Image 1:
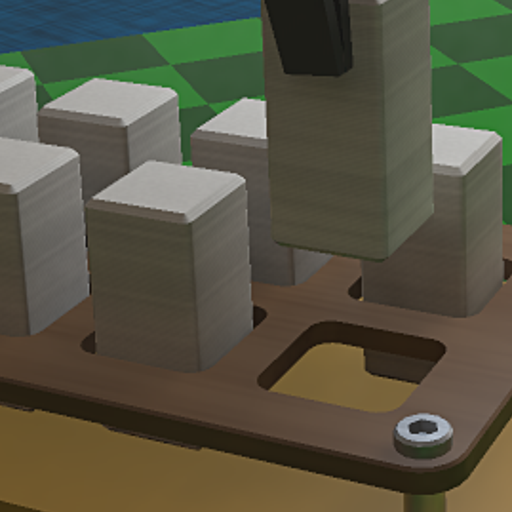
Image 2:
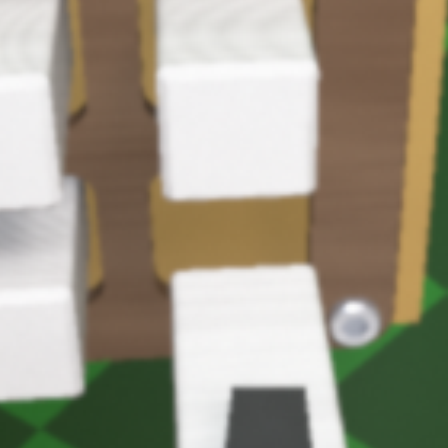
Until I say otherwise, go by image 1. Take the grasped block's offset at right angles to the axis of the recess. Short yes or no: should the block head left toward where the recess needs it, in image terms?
Yes
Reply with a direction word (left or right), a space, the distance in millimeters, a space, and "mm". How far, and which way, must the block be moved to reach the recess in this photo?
left 0.7 mm
